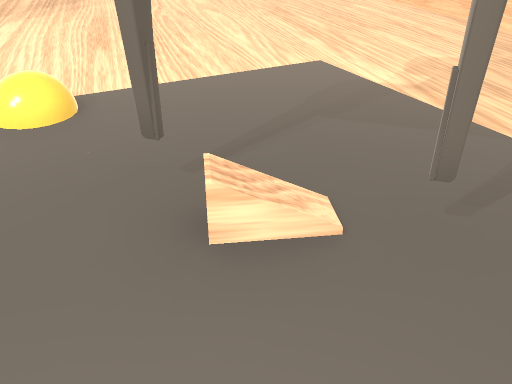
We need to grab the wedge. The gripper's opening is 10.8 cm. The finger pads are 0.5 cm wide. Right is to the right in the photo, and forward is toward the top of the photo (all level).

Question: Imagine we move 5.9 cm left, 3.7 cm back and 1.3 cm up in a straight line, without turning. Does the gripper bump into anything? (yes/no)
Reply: no
